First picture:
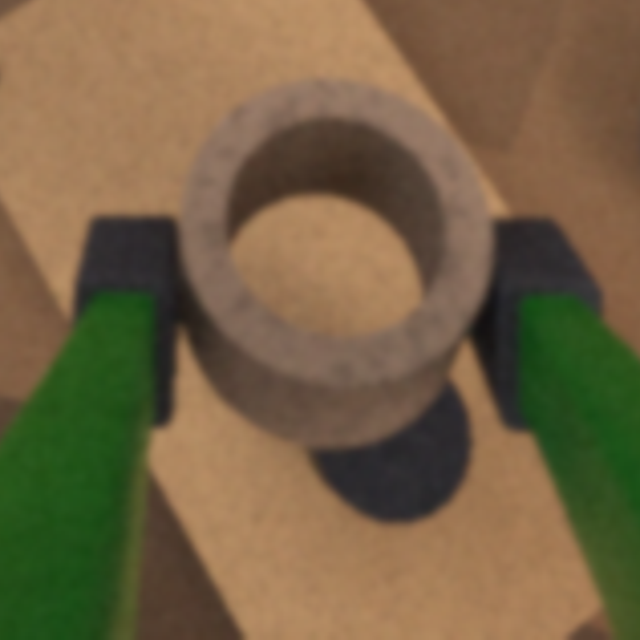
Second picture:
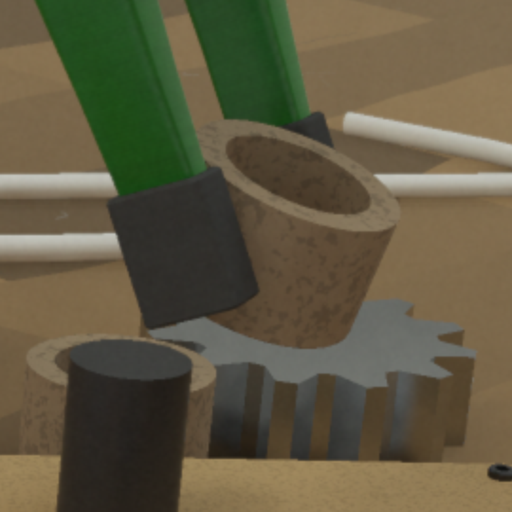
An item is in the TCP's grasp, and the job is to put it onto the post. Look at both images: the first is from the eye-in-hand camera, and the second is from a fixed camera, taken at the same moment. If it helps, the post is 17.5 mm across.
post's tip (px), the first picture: (393, 433)
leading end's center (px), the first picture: (320, 294)
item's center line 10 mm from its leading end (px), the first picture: (328, 257)
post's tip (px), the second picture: (131, 359)
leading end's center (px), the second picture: (249, 291)
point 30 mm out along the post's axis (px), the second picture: (150, 154)
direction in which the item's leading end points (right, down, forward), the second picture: [-0.37, 0.84, 0.39]
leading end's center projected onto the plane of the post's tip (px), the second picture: (241, 363)
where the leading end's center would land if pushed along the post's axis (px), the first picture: (314, 299)
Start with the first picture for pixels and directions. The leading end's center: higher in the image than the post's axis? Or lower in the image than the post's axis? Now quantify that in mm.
13.6 mm higher
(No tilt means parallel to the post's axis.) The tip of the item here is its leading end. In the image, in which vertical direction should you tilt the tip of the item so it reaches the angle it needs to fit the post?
Up
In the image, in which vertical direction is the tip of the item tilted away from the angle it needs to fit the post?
Down
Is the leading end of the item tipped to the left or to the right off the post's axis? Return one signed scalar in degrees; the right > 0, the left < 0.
-1
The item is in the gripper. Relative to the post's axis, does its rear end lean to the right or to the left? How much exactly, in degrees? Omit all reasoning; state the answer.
1° right
